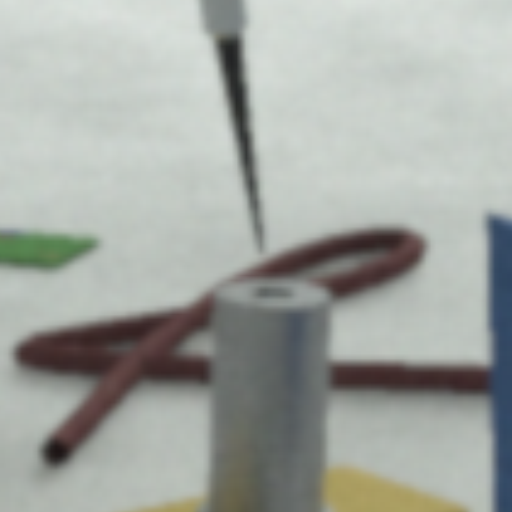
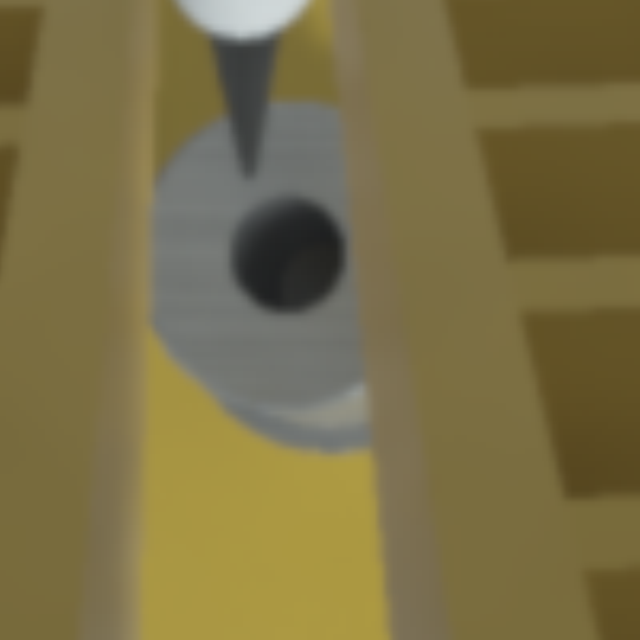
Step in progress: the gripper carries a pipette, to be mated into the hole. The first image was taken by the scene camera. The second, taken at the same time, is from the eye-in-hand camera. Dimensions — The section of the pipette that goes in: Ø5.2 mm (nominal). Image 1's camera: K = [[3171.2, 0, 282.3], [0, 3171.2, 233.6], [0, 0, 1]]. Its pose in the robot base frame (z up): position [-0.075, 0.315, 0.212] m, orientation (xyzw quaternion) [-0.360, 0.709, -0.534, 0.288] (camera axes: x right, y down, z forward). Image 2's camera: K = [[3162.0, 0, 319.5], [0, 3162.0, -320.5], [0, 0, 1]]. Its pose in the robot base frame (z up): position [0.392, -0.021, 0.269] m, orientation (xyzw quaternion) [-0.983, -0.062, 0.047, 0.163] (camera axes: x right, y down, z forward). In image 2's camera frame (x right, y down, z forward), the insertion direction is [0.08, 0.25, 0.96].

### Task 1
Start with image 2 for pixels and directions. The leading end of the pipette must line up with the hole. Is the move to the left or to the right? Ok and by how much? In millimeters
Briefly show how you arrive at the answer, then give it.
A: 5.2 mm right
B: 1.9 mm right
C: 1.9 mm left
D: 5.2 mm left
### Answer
Leading end at (249, 171), hole at (287, 254)
Gap along the axis ≈ 8.5 mm
Pushed straight in, it lands at (261, 184)
Its miss has a component of 27.1 px to the left
Scale that way ≈ 14.58 px/mm
Offset = 27.1 / 14.58 = 1.9 mm
Answer: B
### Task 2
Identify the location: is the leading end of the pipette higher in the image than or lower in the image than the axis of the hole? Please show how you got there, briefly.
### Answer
Leading end at (249, 171), hole at (287, 254)
Gap along the axis ≈ 8.5 mm
Pushed straight in, it lands at (261, 184)
Its miss has a component of 70.3 px toward the top of the picture
Scale that way ≈ 14.79 px/mm
Offset = 70.3 / 14.79 = 4.8 mm
Answer: Higher
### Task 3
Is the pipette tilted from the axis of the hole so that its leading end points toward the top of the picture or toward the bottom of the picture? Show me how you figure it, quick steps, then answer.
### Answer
Leading end at (249, 171)
30 mm back along its center line: (244, 28)
If it were straight, that would be at (197, 117)
The difference has a component of 89.8 px toward the top of the picture
At about 17.51 px/mm, that's 89.8 / 17.51 = 5.1 mm
Its rear end leans asin(5.1 / 30) = 10° that way, so its leading end points toward the bottom of the picture
Answer: Down
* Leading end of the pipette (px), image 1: (262, 251)
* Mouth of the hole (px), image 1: (273, 293)
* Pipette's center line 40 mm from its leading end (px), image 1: (226, 30)
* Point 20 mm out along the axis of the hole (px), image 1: (276, 182)
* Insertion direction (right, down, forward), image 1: [-0.03, 0.98, 0.21]
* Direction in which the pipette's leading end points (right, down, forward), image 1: [0.15, 0.95, 0.26]
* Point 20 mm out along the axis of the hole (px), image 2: (260, 229)
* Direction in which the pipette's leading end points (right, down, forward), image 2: [-0.01, 0.42, 0.91]
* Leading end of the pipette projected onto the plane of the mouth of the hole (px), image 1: (260, 298)
